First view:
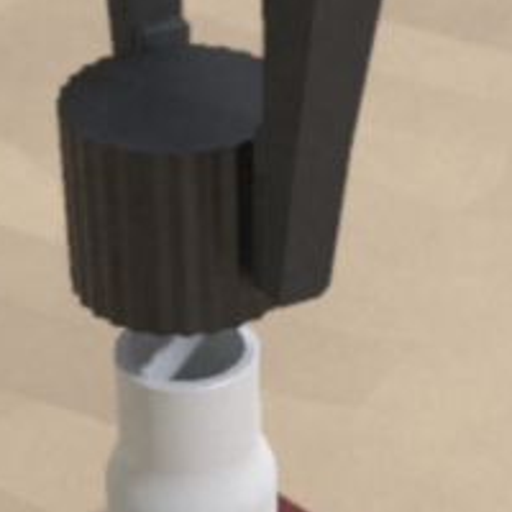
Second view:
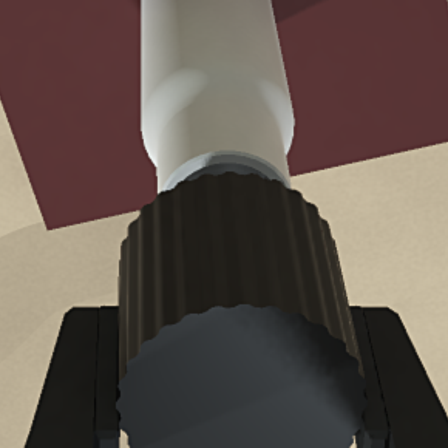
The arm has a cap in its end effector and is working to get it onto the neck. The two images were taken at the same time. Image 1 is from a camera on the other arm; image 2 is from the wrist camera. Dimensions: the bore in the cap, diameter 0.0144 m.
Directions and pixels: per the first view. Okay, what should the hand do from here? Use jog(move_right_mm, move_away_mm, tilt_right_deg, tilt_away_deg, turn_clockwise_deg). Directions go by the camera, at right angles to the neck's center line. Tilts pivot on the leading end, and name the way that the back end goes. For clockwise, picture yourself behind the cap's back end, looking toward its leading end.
jog(-0.1, 0.4, 0, 0, 0)
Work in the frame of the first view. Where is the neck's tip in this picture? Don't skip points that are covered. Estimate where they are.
(185,346)
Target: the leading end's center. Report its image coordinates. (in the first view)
(183,273)
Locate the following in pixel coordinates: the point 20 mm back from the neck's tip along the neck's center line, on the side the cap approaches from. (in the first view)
(178,154)
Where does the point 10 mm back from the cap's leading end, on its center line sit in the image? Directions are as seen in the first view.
(179,174)
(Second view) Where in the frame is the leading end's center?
(227,262)
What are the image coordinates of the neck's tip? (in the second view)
(226,209)
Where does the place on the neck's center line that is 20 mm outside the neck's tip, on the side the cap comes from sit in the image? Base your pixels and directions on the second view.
(240,354)
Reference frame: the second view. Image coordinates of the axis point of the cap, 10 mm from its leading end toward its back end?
(235,338)
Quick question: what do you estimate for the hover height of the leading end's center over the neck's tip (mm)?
8.2
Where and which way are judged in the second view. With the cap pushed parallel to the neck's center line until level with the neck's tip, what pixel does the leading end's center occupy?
(222,208)
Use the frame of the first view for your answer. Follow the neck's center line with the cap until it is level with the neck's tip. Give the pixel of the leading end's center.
(186,349)
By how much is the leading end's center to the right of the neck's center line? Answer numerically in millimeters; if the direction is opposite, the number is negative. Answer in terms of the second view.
-0.3
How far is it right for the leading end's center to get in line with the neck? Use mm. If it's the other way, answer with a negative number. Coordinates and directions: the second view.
+0.3
